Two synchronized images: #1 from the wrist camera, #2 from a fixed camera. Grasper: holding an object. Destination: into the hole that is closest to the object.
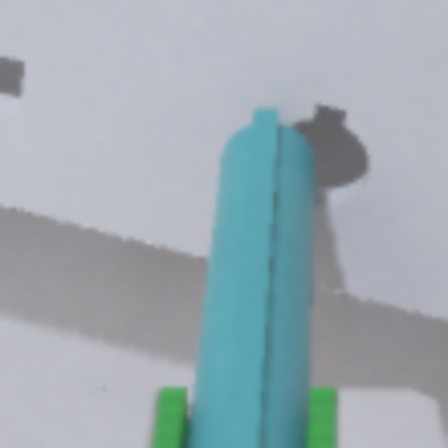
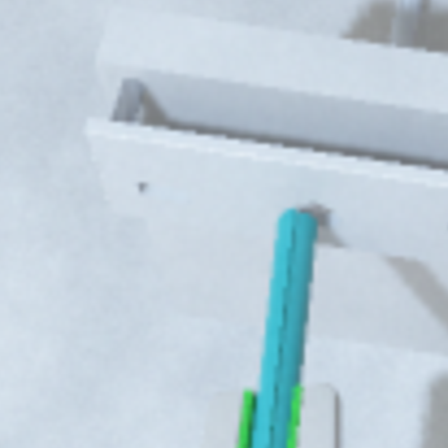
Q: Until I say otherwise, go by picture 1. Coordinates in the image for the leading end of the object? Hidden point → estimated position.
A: [267, 164]

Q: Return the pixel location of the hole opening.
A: [319, 163]

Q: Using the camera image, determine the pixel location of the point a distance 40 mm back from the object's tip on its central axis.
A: [250, 416]

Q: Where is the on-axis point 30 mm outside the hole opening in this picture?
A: [257, 351]

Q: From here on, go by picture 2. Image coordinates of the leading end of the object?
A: [297, 222]

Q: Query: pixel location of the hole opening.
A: [320, 216]

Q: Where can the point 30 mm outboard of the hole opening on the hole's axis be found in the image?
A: [288, 343]

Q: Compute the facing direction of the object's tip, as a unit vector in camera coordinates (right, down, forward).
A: [0.03, -0.84, 0.54]

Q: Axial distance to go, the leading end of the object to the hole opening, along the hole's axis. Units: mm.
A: 2.1 mm

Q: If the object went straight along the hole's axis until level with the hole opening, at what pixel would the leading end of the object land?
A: [299, 214]

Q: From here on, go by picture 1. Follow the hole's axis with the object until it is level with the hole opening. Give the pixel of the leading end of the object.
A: [271, 153]

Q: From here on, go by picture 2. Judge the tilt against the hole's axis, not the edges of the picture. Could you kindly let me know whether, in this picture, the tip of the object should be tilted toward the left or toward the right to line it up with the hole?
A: The tip should be tilted toward the right.

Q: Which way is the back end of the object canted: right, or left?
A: It's canted right.

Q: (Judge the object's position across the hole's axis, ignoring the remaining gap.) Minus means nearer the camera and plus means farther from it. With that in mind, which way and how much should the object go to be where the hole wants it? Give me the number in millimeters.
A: -1.1 mm

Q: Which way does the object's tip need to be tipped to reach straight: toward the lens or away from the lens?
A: Toward the lens, by 6°.

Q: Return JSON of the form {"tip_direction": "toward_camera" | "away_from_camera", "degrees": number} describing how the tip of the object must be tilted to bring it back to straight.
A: {"tip_direction": "toward_camera", "degrees": 6}

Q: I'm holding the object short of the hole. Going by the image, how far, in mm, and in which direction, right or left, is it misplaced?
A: 4.2 mm, left

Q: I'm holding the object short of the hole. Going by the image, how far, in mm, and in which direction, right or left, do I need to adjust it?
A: 4.2 mm, right

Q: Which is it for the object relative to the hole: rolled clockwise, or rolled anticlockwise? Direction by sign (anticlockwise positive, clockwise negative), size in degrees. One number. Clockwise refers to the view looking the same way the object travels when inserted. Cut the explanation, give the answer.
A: 12

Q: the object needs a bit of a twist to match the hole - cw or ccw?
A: cw

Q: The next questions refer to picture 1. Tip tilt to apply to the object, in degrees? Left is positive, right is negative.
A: -7°

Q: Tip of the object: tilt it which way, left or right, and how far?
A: 7° to the right
